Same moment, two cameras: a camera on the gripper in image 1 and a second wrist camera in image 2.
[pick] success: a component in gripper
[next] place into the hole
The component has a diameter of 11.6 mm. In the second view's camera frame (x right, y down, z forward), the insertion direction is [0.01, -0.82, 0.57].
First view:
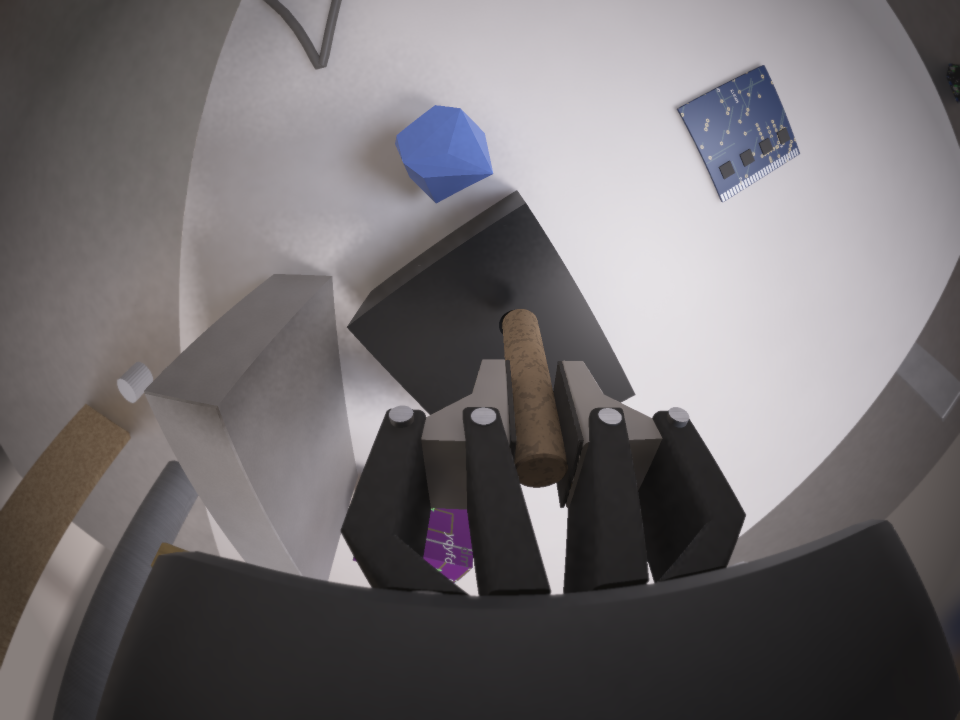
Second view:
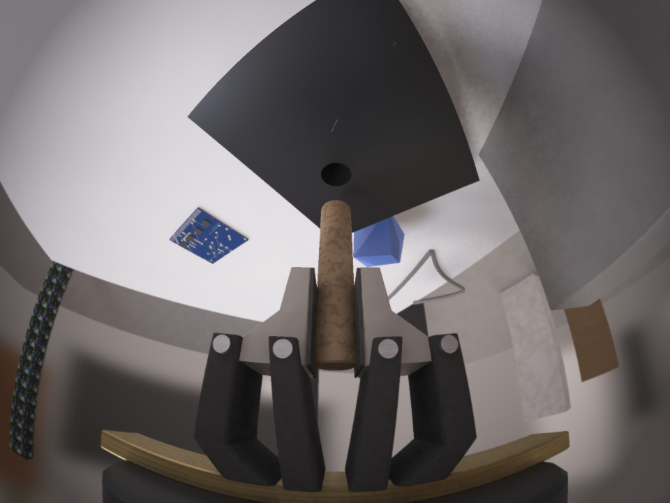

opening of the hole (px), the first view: (515, 325)
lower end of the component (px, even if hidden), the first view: (520, 323)
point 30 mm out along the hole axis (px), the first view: (522, 371)
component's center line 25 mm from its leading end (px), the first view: (526, 370)
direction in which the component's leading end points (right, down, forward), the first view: [0.01, -0.58, 0.81]
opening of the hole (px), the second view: (336, 174)
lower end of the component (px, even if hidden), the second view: (336, 210)
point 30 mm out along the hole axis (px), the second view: (335, 231)
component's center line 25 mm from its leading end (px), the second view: (335, 261)
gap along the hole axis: 13.2 mm
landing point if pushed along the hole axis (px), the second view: (336, 188)
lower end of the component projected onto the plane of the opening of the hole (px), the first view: (517, 306)
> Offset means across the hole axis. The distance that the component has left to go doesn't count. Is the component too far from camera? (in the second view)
Yes
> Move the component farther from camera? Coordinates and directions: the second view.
No
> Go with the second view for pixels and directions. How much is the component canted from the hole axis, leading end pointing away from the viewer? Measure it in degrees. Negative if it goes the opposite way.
+3
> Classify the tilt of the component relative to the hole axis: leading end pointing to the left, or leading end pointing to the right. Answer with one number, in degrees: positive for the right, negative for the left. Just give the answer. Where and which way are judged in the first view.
+1
